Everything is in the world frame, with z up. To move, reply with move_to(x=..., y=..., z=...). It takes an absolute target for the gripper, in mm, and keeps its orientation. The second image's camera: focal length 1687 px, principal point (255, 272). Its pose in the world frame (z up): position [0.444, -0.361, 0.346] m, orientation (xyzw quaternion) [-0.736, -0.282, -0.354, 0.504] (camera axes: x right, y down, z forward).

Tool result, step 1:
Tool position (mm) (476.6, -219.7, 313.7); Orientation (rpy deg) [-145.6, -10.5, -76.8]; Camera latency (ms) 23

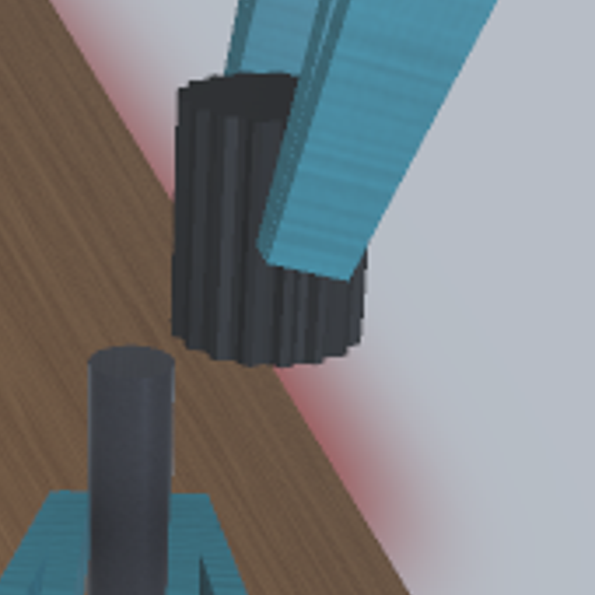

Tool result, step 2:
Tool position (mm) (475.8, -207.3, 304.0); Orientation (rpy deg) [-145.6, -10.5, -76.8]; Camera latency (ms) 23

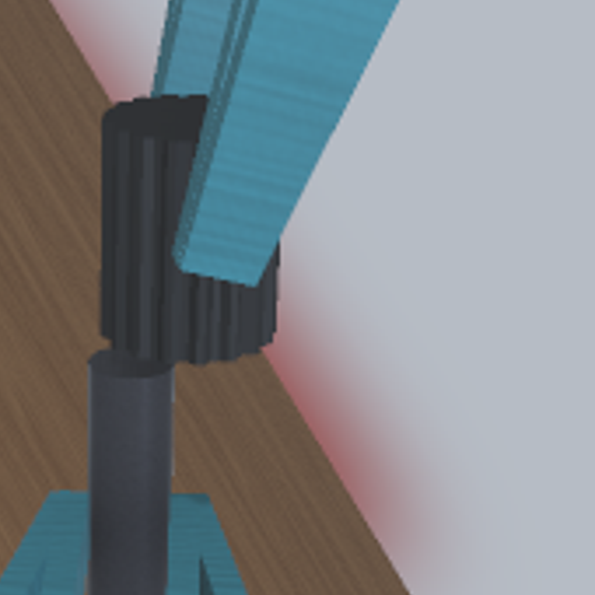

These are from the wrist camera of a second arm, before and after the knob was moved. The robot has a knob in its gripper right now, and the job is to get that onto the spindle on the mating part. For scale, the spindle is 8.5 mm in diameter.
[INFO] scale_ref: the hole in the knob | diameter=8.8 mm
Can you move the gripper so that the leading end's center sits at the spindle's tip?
move_to(x=474.8, y=-209.2, z=298.1)
